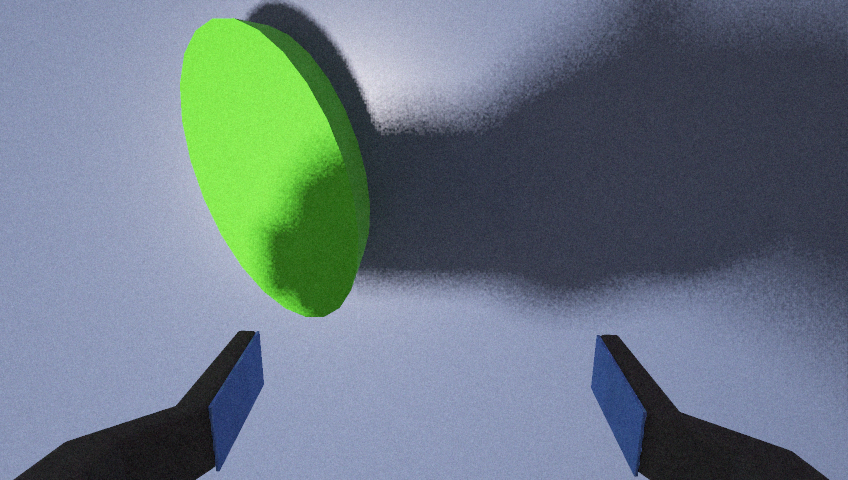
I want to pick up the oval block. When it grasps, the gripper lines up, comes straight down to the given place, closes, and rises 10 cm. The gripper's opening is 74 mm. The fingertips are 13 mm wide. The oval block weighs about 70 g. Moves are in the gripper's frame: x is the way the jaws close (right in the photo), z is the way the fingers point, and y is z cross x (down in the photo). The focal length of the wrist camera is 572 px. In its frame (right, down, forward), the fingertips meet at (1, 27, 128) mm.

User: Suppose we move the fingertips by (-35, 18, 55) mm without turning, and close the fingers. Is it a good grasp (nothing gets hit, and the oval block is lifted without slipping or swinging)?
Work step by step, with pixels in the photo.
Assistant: Open fingertips: (207, 320) and (434, 323)
Their height above the table: 9 mm
Way in: clear.
Between the pads: nothing. They close 5 mm to the side of it.
Answer: No.

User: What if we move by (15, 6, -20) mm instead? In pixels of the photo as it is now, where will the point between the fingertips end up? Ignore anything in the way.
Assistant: (503, 443)

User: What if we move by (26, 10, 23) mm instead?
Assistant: (526, 351)

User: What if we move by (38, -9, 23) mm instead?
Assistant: (578, 286)

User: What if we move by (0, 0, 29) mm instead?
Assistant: (429, 305)

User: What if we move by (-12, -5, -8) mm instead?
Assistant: (370, 355)

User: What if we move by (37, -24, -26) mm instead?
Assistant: (648, 311)

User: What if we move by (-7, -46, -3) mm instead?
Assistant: (395, 158)

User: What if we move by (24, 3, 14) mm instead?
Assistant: (524, 343)
